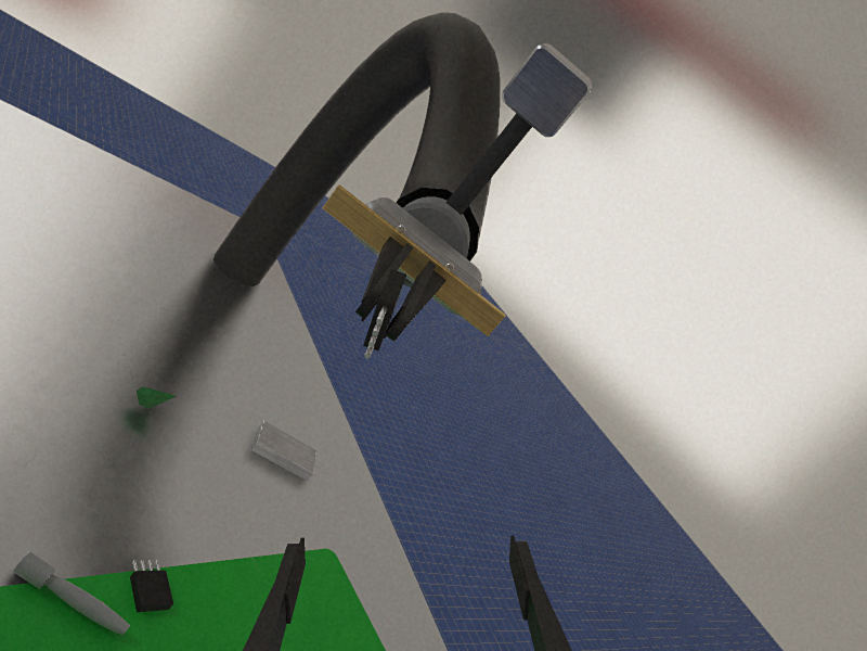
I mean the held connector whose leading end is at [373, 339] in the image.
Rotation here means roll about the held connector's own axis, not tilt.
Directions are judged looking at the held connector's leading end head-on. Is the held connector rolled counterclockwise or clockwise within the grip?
Counterclockwise
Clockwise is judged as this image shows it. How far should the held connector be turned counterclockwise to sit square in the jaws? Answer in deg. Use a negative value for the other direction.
-17
